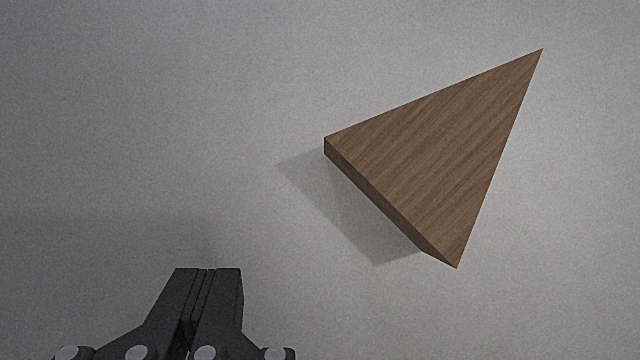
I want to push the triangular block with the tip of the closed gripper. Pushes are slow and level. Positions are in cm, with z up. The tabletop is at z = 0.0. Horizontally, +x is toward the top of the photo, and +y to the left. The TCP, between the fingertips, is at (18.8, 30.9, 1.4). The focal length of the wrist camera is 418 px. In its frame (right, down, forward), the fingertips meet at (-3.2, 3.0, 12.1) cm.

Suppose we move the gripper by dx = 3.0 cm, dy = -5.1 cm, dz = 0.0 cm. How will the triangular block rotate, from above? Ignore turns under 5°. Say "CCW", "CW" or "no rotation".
no rotation

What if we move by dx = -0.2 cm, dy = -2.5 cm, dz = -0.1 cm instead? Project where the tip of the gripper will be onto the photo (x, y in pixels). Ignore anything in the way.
(296, 292)
